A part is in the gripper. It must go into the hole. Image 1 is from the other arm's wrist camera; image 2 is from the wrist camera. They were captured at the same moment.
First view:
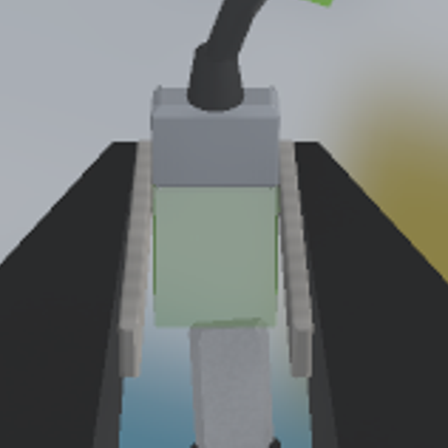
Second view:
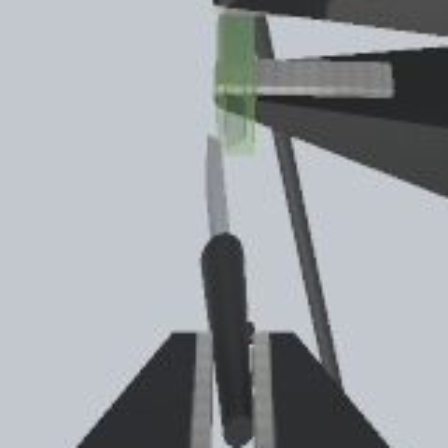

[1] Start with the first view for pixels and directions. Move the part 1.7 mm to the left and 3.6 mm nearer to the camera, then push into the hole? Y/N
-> No. Tilt the part's rear end 3° to the left and 5° further from the camera, pivoting on its leading end. Roll it 2° anticlockwise, as seen from its rear end. Then make that move, and slide it straight in.
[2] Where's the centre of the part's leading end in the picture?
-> [228, 324]
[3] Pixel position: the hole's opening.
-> [215, 310]
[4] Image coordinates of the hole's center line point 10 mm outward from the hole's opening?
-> [215, 373]
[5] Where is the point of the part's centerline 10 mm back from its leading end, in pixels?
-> [232, 390]
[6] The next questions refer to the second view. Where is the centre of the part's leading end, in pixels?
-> [212, 154]
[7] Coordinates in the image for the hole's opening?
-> [235, 120]
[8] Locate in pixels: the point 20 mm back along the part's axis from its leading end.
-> [223, 267]
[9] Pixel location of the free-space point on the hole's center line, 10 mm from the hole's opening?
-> [235, 170]
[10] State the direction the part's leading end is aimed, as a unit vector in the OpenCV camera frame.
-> [-0.11, -0.64, 0.76]
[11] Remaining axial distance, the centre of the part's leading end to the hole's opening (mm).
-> 5.3 mm
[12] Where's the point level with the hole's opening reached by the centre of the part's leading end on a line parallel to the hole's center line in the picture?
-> [212, 128]
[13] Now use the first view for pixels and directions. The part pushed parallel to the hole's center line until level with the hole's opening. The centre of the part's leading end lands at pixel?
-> [228, 290]
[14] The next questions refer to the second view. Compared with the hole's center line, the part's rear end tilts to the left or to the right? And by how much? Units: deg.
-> 5° right
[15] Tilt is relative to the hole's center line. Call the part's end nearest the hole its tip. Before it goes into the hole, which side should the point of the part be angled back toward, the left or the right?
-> It should be angled back toward the right.
